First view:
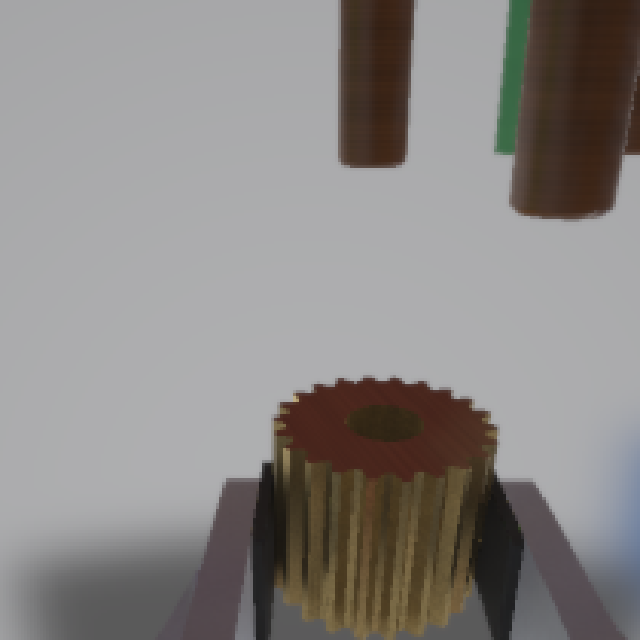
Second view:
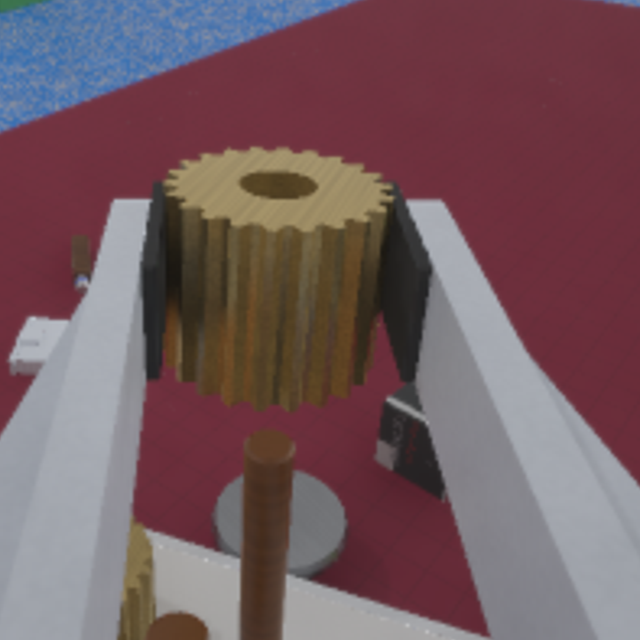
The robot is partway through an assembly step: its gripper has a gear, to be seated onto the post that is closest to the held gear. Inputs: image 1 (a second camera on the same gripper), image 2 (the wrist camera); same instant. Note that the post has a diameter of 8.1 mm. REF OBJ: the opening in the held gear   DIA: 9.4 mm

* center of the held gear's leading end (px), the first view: (385, 422)
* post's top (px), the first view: (372, 164)
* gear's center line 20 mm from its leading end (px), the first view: (373, 555)
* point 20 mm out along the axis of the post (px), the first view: (366, 333)
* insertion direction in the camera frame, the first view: [0.00, -0.87, -0.50]
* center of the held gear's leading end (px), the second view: (267, 349)
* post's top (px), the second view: (269, 443)
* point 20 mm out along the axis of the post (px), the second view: (274, 340)
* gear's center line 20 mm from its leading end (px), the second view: (276, 207)
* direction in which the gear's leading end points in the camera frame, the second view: [-0.03, 0.90, 0.43]
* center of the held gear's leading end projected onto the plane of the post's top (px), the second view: (260, 501)
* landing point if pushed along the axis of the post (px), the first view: (396, 177)

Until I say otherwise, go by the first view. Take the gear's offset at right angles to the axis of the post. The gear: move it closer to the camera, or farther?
Farther

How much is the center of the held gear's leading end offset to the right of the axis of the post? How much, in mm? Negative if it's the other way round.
3

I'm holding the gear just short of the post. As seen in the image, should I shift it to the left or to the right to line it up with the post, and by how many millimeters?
To the left, 3 mm

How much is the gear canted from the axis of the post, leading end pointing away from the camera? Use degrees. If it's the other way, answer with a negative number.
-4

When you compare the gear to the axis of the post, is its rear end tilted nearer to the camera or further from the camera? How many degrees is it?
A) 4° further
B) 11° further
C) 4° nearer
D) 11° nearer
A

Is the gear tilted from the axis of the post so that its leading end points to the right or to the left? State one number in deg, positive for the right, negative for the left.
2

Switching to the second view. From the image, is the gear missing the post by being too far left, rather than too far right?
Yes
